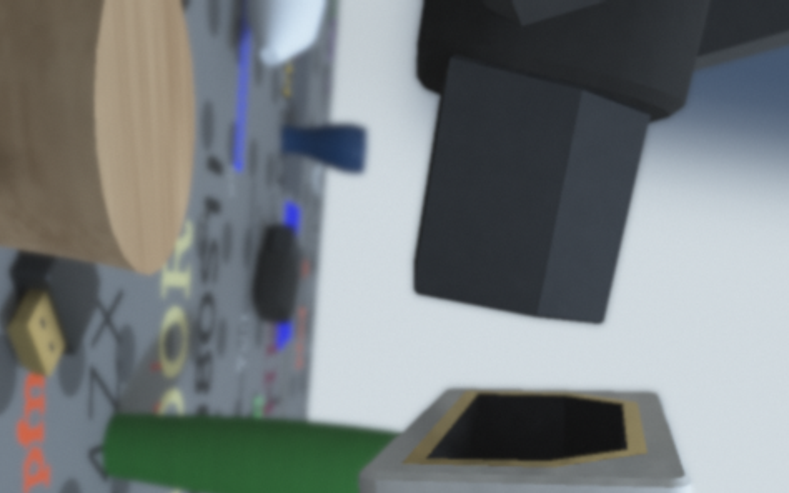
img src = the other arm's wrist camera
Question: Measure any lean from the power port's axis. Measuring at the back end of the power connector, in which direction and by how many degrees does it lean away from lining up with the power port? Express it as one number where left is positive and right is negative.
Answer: -11°
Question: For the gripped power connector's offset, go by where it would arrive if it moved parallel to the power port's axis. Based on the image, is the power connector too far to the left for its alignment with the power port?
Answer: Yes
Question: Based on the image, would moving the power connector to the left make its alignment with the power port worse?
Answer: Yes
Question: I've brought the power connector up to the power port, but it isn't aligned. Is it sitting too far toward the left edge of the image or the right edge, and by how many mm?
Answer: The left edge, 3.0 mm
